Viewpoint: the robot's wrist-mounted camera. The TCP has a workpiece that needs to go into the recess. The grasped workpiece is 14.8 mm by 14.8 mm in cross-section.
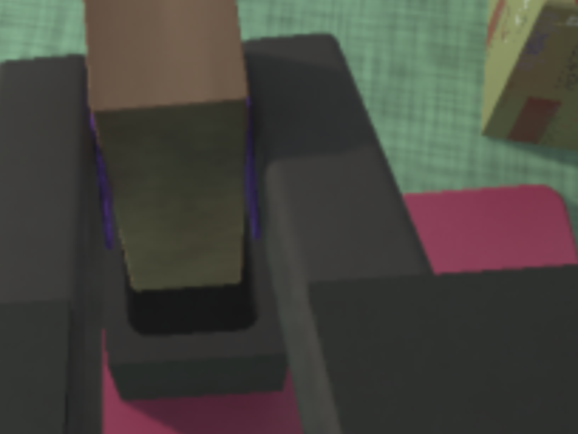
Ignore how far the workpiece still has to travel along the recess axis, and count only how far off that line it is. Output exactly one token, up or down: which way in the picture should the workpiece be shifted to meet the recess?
up
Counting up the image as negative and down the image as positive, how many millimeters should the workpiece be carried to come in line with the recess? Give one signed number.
-1.6 mm
